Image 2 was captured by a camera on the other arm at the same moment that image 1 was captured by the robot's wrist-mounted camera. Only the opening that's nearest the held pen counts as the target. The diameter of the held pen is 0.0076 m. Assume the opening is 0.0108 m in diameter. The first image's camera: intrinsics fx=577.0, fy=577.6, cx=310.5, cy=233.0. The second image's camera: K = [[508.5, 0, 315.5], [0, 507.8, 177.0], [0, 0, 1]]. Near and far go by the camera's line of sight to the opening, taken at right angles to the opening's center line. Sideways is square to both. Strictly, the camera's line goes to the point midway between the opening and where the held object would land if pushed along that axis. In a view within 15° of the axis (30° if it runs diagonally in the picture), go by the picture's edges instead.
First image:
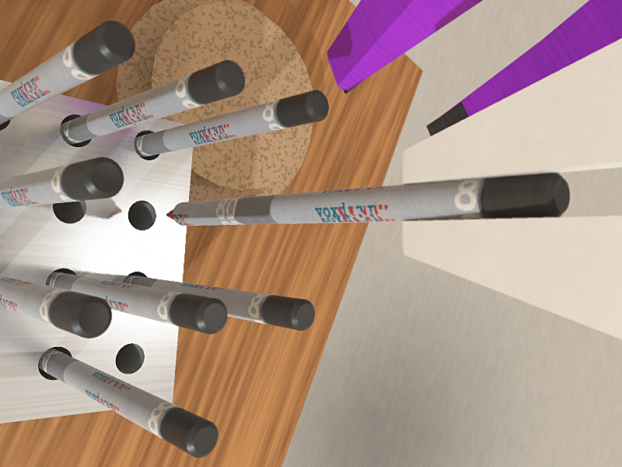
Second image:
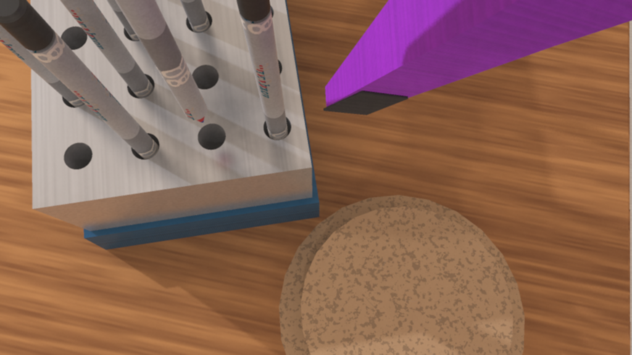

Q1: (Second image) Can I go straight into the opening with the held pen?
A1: Yes. It's lined up and straight, so guide it straight in.
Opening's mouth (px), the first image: (142,215)
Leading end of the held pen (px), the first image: (167,214)
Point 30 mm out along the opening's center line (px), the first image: (184,213)
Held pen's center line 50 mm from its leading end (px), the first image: (256,210)
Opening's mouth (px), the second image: (211,136)
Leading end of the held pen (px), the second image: (202,121)
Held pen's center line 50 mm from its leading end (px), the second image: (162,49)
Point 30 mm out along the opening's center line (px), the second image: (193,105)
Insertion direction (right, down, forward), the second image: [0.00, 0.26, 0.96]
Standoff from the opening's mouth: 17.1 mm
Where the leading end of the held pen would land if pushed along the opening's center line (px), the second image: (211,138)
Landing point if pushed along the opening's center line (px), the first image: (144,215)
